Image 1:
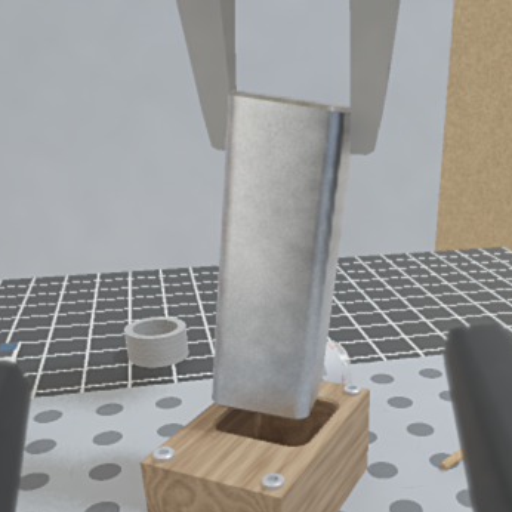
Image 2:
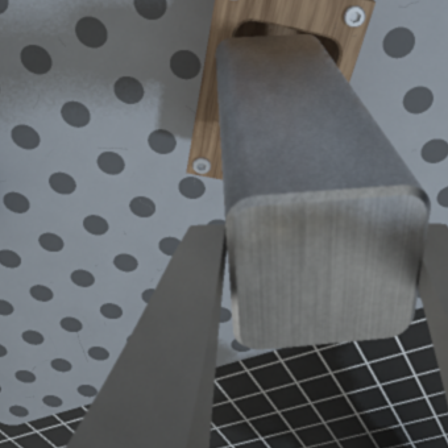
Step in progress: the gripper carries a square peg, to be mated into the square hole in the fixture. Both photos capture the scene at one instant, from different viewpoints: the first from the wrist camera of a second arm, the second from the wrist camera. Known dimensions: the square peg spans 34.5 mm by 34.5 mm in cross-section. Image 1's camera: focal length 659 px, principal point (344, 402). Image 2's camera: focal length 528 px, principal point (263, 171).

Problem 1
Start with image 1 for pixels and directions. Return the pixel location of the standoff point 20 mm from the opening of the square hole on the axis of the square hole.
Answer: (276, 364)
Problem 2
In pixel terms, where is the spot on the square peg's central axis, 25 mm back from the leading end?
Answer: (274, 329)
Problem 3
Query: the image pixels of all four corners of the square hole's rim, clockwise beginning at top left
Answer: (208, 427), (257, 385), (342, 402), (302, 448)
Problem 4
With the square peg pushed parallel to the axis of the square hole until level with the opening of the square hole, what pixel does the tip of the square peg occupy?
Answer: (269, 412)
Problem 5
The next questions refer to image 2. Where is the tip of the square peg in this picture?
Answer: (269, 85)
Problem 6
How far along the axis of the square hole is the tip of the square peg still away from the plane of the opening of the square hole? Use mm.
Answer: 7 mm
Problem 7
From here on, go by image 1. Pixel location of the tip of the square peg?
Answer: (268, 394)
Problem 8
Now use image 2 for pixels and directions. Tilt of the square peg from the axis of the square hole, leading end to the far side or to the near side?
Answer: far side
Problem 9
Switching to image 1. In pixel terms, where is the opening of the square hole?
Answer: (278, 414)
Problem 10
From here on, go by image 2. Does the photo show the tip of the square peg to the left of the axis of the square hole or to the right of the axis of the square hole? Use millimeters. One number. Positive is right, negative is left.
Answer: -3
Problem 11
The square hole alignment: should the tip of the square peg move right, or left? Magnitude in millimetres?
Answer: 3 mm right
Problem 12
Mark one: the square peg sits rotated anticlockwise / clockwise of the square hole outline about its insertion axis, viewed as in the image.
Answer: anticlockwise
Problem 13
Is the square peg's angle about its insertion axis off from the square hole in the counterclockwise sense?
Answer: Yes.
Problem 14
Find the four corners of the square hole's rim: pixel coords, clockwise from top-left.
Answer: (238, 17), (344, 41), (315, 134), (219, 114)
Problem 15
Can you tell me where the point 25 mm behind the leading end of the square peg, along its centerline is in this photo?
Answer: (278, 114)
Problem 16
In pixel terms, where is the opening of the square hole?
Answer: (279, 79)
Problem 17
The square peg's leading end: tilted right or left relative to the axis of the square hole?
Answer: left
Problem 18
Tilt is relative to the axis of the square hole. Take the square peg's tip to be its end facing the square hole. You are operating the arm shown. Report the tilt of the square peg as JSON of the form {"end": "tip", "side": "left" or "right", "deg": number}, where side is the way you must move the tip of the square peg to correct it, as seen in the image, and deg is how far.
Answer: {"end": "tip", "side": "right", "deg": 7}
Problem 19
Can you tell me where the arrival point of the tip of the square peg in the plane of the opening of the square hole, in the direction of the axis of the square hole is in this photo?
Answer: (269, 77)
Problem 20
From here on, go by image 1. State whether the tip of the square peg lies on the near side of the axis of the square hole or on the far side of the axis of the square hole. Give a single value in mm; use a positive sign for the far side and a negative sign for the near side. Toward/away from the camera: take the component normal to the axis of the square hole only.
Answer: +2
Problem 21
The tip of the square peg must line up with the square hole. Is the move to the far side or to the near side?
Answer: near side
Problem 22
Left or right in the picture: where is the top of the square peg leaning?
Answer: Right
